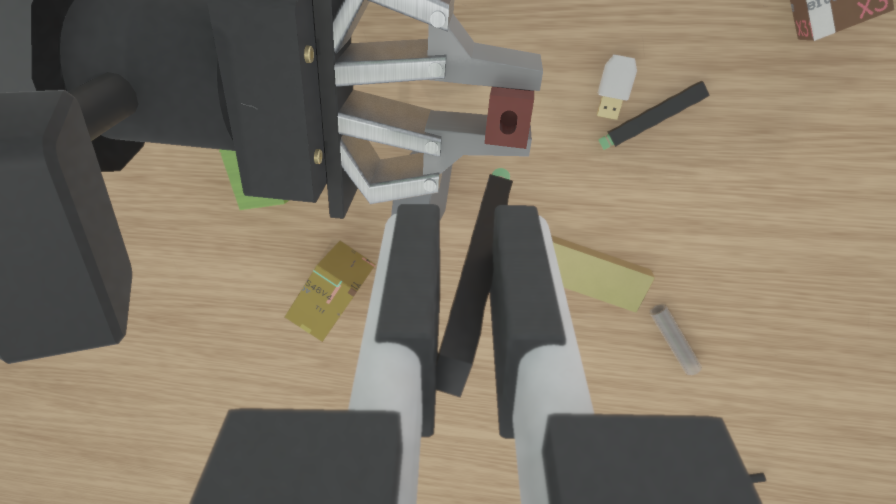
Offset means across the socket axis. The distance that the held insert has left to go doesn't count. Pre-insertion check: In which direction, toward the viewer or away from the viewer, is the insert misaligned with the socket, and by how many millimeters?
Toward the viewer, 2.4 mm
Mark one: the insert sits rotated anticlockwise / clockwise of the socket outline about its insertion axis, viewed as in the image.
clockwise
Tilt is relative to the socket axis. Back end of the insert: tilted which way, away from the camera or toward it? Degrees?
Away from the camera, 2°
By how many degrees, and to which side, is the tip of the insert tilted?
3° to the right
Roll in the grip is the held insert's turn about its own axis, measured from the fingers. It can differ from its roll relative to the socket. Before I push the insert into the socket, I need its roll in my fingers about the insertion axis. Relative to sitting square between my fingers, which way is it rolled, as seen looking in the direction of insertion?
Clockwise
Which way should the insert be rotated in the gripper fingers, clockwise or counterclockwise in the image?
Counterclockwise
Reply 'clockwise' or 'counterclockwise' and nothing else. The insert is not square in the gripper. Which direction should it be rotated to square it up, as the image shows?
counterclockwise
